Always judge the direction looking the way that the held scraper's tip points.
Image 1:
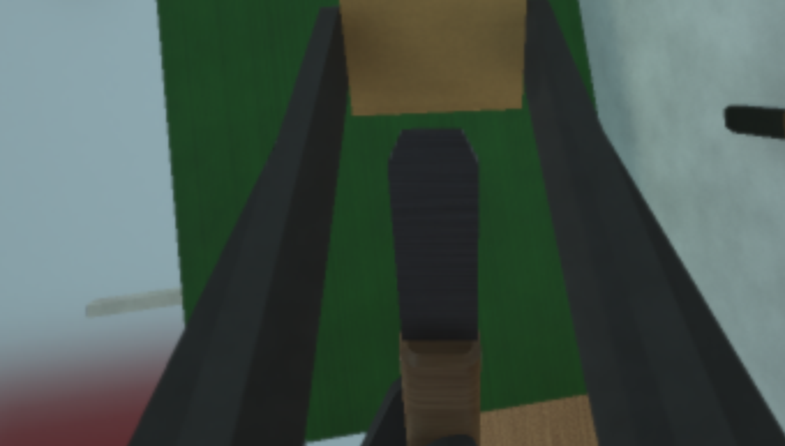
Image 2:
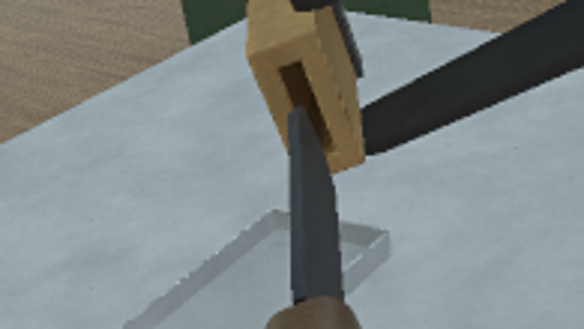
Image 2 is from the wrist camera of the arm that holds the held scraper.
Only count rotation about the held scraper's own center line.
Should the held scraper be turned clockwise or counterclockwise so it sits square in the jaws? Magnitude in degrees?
clockwise, 21.0 degrees

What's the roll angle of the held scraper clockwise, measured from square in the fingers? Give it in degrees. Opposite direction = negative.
-21.0

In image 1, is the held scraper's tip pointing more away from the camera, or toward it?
toward
